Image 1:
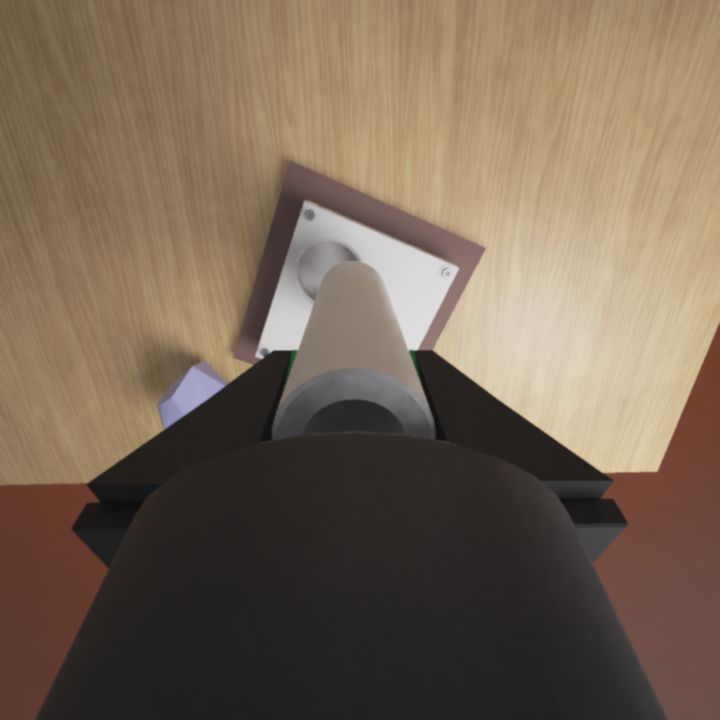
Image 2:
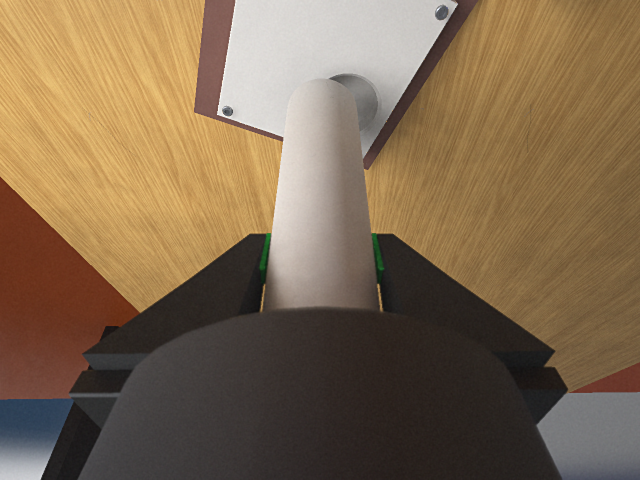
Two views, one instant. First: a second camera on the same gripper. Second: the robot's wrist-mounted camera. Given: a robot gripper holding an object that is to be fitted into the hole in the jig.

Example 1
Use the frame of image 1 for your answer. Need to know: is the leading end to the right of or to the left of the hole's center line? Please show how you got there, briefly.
Leading end at [352, 295], hole at [328, 274]
Gap along the axis ≈ 17.7 mm
Pushed straight in, it lands at [352, 287]
Its miss has a component of 23.7 px to the right
Scale that way ≈ 1.67 px/mm
Offset = 23.7 / 1.67 = 14.2 mm
Final answer: right
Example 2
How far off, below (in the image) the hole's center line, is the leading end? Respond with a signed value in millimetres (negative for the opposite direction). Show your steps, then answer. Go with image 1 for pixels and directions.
Leading end at [352, 295], hole at [328, 274]
Gap along the axis ≈ 17.7 mm
Pushed straight in, it lands at [352, 287]
Its miss has a component of 13.1 px toward the bottom of the picture
Scale that way ≈ 1.67 px/mm
Offset = 13.1 / 1.67 = 7.8 mm
Final answer: 7.8
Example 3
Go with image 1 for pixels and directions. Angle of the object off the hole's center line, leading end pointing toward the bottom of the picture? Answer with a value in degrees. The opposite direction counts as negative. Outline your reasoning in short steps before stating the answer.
Leading end at [352, 295]
50 mm back along its center line: [353, 324]
If it were straight, that would be at [352, 324]
The difference has a component of 0.3 px toward the bottom of the picture
At about 2.18 px/mm, that's 0.3 / 2.18 = 0.1 mm
Its rear end leans asin(0.1 / 50) = 0° that way
Final answer: 0
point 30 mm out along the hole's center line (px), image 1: [325, 286]
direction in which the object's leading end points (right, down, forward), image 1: [-0.02, -0.42, 0.91]
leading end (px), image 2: [322, 113]
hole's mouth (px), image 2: [346, 109]
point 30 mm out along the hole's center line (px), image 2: [348, 139]
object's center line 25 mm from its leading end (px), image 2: [322, 141]
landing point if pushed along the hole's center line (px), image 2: [322, 96]
